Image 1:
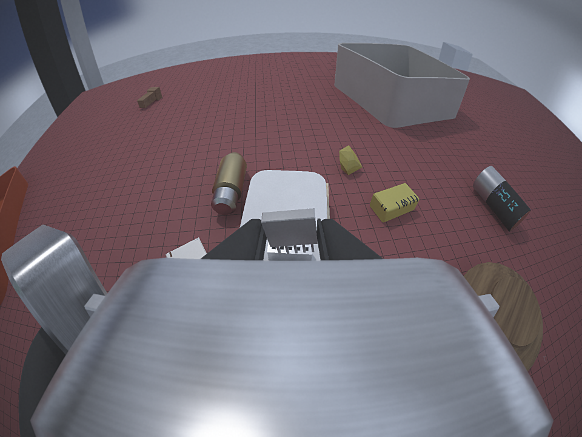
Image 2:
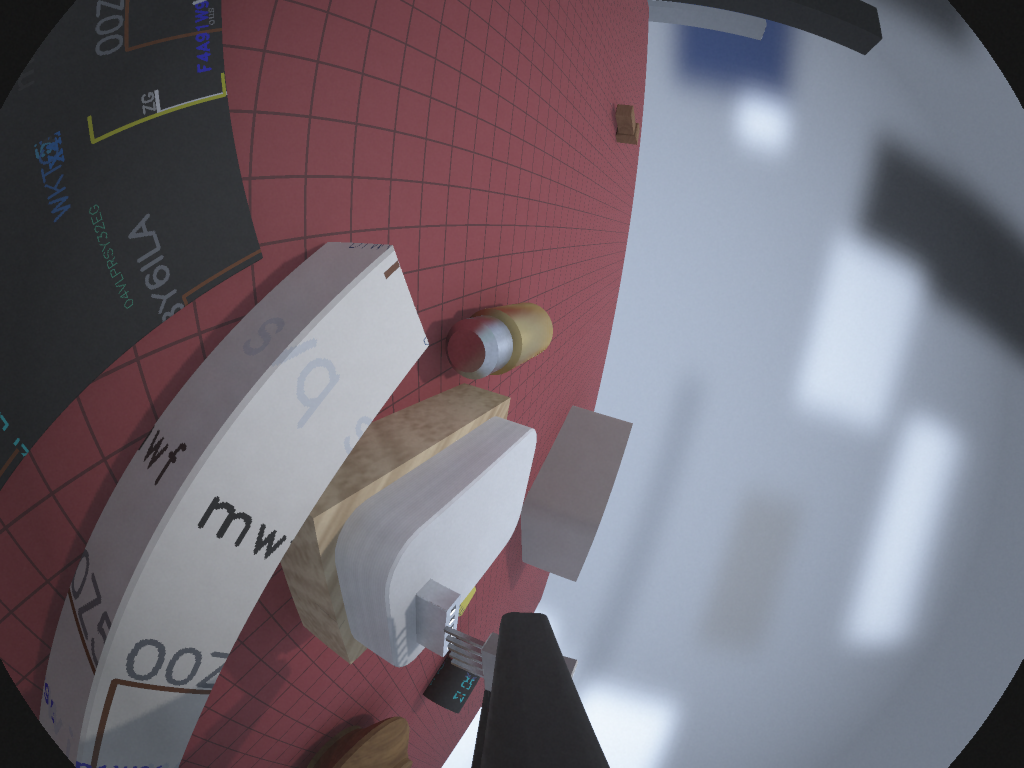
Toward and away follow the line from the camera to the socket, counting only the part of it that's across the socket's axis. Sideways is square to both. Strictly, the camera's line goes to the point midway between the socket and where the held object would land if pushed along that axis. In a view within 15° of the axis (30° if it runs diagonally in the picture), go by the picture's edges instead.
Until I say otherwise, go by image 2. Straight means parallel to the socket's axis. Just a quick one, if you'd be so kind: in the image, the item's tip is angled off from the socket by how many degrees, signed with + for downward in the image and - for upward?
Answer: +3°

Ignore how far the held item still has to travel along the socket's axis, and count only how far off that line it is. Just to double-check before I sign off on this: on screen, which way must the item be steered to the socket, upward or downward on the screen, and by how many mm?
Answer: Upward, 3.7 mm

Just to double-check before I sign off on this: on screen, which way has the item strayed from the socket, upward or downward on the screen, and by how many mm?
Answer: Downward, 3.7 mm

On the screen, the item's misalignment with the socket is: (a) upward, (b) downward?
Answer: (b) downward

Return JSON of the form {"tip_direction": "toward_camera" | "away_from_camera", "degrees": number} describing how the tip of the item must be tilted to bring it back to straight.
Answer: {"tip_direction": "toward_camera", "degrees": 7}

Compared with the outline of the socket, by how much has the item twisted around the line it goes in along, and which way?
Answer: Anticlockwise, 3°.

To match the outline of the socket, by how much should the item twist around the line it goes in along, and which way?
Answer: Clockwise, 3°.

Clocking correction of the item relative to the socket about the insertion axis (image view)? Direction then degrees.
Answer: CW 3 deg
